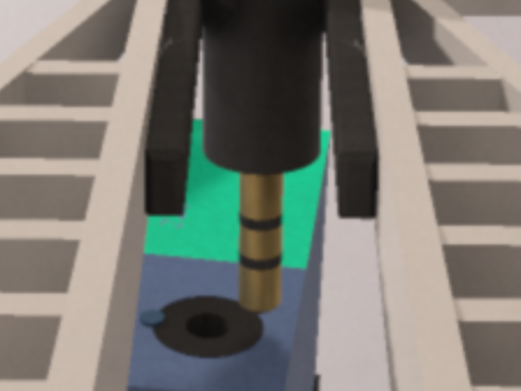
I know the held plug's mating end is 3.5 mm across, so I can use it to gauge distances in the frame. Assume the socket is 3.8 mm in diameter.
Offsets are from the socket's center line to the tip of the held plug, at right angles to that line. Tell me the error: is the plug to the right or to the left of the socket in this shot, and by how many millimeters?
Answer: To the right, 4.2 millimeters
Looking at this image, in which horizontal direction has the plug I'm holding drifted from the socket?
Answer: To the right.
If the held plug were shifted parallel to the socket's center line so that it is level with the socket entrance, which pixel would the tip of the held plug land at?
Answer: (258, 336)
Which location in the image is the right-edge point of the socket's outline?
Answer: (230, 327)
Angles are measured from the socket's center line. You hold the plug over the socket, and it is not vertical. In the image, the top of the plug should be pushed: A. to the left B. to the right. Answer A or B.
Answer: B
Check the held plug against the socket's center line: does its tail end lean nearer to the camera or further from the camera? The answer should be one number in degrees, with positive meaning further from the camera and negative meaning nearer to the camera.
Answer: +3
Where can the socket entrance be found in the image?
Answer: (207, 326)
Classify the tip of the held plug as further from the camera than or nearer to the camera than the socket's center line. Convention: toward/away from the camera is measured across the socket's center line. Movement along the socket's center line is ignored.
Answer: nearer
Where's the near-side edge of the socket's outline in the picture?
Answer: (207, 339)
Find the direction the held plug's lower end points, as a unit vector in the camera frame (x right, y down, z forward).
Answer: [-0.01, 0.94, 0.33]
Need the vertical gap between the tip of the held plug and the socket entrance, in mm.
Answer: 2.9
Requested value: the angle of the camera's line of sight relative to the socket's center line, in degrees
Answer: 57
